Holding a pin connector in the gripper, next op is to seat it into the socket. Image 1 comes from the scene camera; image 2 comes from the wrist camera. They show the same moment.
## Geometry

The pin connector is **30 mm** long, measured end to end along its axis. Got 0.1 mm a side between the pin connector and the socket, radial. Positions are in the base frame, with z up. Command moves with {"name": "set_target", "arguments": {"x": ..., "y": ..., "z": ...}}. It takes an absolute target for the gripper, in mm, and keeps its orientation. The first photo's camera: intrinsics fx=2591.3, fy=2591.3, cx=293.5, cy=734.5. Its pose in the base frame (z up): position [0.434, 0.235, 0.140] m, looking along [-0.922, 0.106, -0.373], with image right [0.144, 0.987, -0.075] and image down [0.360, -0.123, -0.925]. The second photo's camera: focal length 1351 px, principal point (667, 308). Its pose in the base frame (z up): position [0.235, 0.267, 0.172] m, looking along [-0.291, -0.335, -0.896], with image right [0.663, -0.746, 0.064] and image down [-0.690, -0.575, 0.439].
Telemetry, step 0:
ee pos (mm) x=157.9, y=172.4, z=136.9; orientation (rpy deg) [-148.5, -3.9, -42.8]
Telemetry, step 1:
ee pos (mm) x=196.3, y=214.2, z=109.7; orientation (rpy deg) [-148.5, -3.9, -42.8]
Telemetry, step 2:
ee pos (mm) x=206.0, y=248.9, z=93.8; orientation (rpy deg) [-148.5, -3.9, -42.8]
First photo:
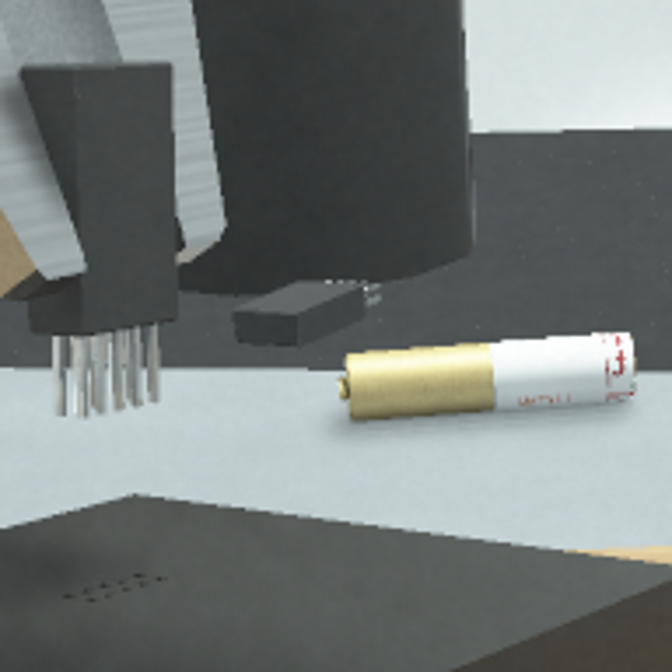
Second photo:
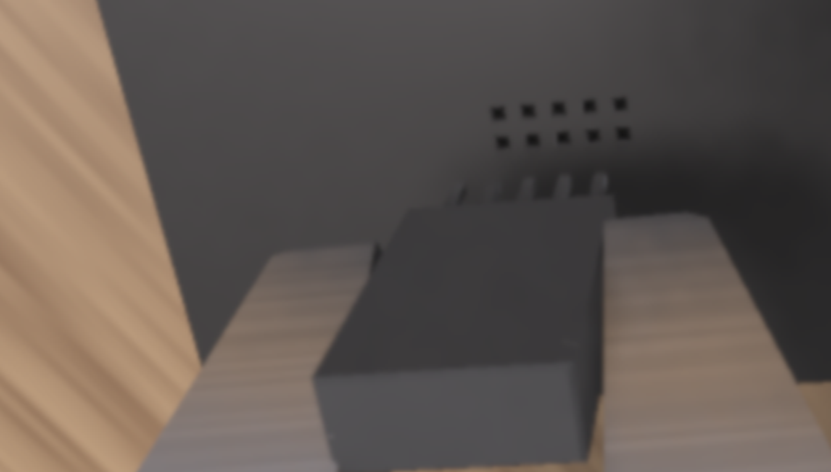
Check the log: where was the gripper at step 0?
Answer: x=157.9, y=172.4, z=136.9
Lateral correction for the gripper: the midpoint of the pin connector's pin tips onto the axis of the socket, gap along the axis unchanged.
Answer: {"name": "set_target", "arguments": {"x": 205.9, "y": 249.0, "z": 93.8}}
